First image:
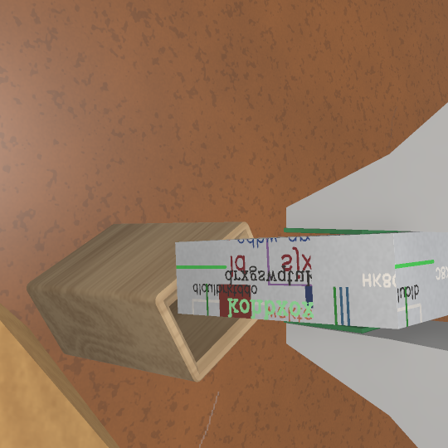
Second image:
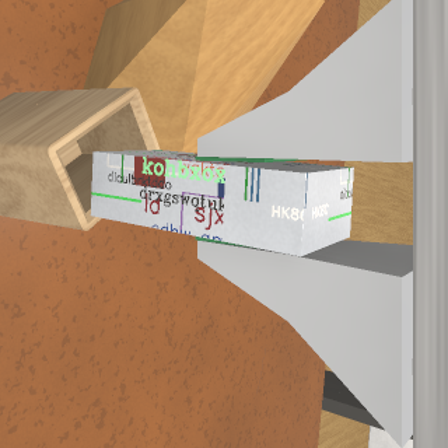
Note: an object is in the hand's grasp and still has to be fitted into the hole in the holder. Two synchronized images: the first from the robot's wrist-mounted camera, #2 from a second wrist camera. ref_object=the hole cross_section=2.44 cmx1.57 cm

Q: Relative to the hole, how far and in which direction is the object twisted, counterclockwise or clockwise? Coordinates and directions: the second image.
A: It's twisted 30° clockwise.

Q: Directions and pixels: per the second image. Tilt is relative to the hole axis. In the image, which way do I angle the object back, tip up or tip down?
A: Tip down

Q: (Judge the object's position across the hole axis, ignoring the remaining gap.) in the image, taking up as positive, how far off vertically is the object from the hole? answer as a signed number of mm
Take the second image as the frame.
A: -5 mm

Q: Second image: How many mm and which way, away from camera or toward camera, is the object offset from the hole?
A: 4 mm away from the camera.

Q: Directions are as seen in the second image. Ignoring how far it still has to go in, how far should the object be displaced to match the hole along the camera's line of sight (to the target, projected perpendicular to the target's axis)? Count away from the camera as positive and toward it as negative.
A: -4 mm

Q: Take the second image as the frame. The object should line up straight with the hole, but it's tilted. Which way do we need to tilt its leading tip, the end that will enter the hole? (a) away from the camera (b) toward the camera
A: a

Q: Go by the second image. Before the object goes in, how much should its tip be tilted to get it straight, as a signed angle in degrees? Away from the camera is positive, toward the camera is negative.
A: +2°

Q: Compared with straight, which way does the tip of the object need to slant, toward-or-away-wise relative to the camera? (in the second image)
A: Away from the camera
